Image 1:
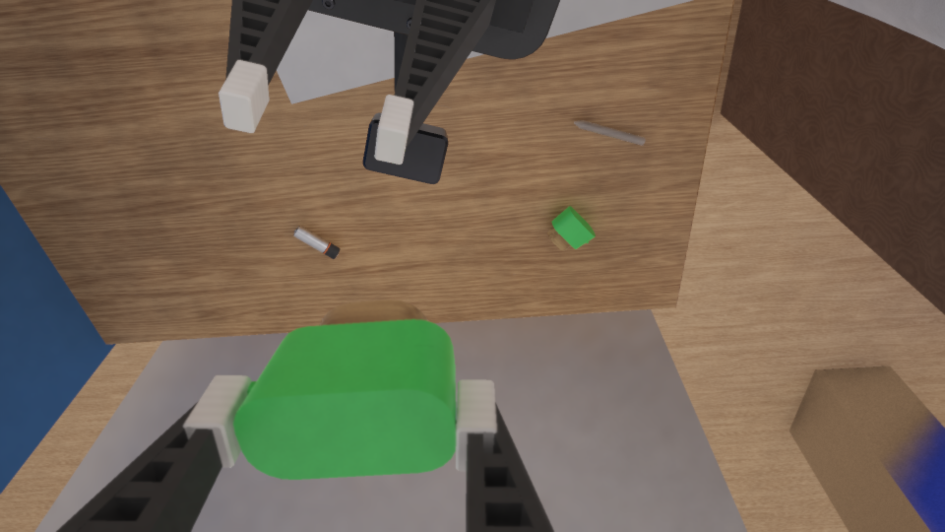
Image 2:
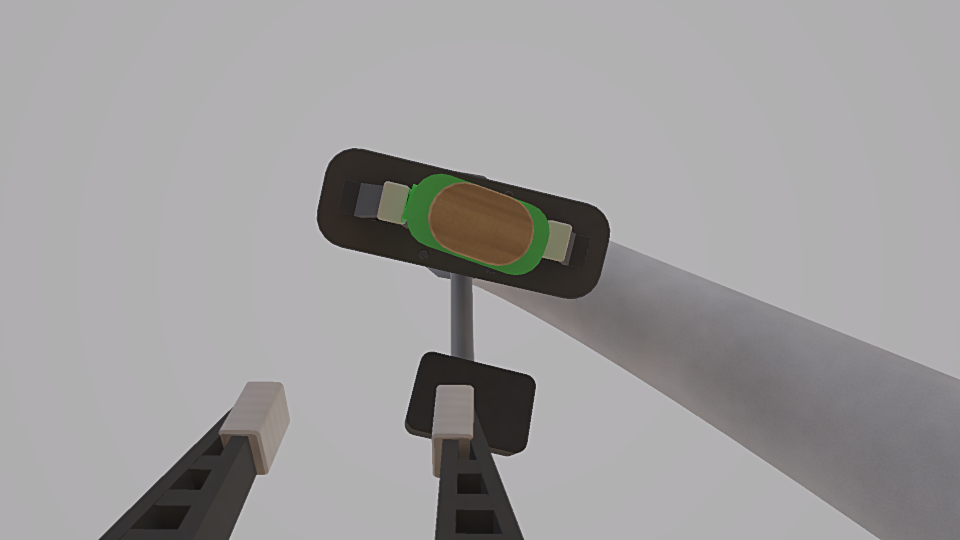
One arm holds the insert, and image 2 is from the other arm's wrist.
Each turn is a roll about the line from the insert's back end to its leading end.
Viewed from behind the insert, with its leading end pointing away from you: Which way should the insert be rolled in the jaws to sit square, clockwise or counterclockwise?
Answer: clockwise
